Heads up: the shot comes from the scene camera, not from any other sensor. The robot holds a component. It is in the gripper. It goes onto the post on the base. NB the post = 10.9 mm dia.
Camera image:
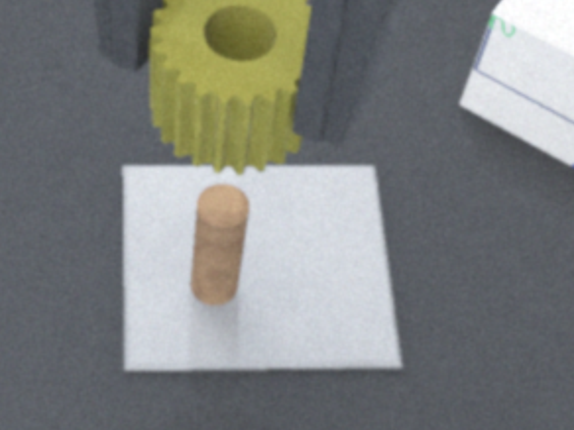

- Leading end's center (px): (232, 108)
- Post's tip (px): (223, 200)
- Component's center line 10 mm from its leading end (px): (236, 71)
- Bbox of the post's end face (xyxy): [204, 185, 243, 216]
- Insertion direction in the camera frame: [-0.06, 0.50, 0.86]
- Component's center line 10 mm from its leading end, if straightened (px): (236, 70)
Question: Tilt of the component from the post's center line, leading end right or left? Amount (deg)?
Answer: 1° right
